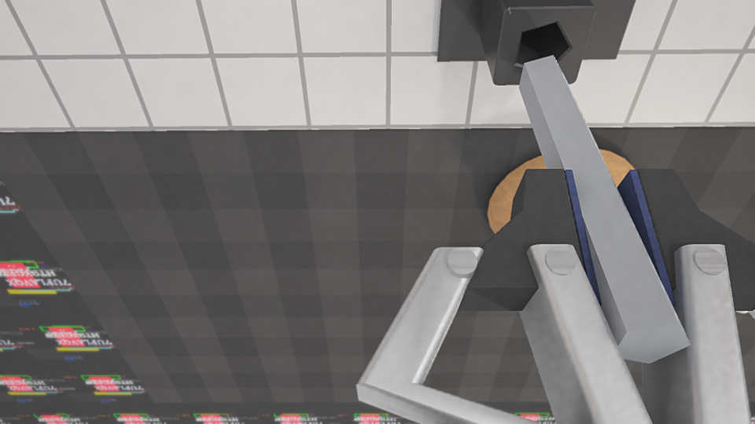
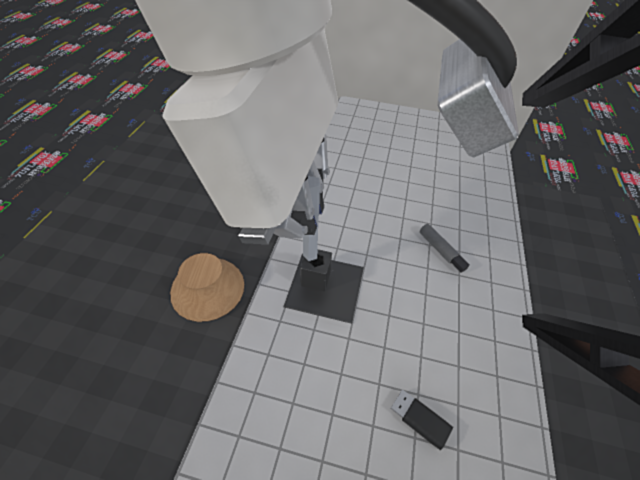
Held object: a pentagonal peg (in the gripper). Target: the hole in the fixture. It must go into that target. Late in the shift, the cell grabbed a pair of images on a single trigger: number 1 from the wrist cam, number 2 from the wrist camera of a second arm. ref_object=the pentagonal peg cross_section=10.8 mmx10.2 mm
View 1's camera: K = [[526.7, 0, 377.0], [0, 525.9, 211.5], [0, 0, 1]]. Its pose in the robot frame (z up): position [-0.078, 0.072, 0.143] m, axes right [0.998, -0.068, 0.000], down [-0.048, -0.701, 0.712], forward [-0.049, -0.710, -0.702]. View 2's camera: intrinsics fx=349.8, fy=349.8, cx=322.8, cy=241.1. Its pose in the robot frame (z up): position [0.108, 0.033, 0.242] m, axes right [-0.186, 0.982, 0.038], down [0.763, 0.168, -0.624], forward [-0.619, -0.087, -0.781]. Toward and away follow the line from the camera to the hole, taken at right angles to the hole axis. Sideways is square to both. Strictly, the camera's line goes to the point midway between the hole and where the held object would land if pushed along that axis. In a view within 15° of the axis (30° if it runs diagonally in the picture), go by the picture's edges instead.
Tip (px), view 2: [310, 255]
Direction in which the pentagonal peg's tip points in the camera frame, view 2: [-0.04, 0.62, 0.78]
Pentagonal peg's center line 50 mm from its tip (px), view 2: [311, 208]
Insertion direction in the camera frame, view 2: [-0.04, 0.62, 0.78]
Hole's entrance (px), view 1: [542, 48]
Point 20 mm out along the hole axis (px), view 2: [317, 243]
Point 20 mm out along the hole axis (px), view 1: [563, 95]

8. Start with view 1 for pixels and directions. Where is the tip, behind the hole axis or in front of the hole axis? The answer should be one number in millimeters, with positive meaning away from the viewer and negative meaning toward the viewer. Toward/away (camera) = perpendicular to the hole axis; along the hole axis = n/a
3.9

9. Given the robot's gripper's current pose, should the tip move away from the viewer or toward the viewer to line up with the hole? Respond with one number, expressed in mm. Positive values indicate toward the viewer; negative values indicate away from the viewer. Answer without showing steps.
3.9
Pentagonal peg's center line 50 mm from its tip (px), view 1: [603, 230]
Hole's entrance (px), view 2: [316, 259]
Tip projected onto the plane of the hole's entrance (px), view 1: [536, 66]

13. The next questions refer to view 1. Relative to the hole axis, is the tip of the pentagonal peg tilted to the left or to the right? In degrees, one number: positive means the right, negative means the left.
0
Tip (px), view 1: [540, 75]
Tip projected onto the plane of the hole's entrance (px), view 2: [310, 258]
